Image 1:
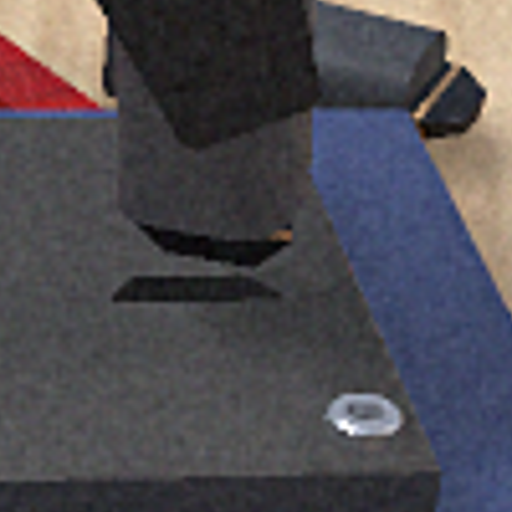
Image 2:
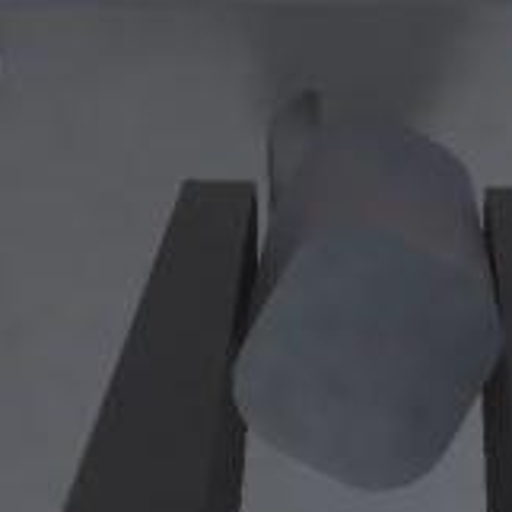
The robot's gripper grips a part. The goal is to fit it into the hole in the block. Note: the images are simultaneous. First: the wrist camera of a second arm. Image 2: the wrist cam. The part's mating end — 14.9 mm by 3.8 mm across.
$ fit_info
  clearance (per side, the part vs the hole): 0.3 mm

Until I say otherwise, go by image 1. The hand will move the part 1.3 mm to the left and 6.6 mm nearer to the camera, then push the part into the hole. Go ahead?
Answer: No. That move goes the wrong way. Tilt the part's rear end 4.6° to the right, pivoting on its tip. Twist it 29.0° anticlockwise, as seen from its rear end. Shift the part 1.3 mm to the left and 6.6 mm further from the camera. Then slide it straight in.
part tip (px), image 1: (212, 254)
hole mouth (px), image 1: (194, 288)
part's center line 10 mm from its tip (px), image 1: (214, 151)
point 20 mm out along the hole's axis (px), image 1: (216, 85)
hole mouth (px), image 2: (294, 180)
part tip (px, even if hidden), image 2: (370, 197)
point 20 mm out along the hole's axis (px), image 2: (277, 220)
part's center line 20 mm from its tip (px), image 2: (369, 265)
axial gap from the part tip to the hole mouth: 7.3 mm
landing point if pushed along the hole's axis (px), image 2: (372, 183)
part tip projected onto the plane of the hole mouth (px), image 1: (204, 327)

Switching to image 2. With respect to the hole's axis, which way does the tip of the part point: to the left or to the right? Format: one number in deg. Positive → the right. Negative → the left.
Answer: -0.8

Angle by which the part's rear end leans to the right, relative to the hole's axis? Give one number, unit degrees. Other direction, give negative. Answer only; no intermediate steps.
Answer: 0.8
